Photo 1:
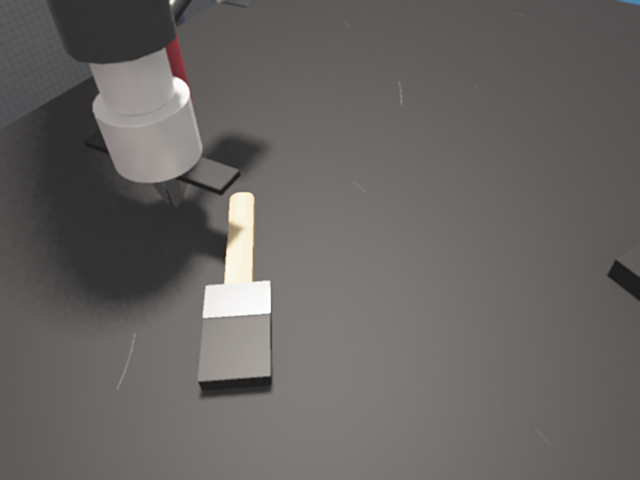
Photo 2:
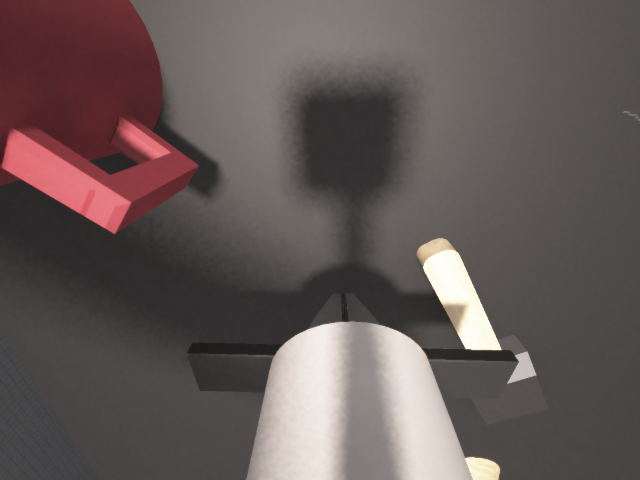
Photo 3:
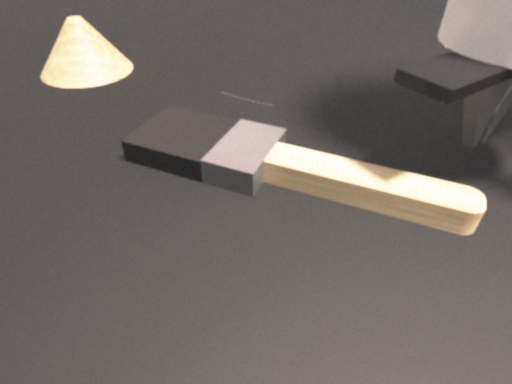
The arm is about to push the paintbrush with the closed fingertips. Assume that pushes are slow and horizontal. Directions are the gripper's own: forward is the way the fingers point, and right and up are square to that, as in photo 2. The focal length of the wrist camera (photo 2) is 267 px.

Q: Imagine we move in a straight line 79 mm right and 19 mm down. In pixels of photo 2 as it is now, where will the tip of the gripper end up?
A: [475, 324]

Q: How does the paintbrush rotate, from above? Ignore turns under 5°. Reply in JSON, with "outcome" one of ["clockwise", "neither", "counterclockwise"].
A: {"outcome": "clockwise"}
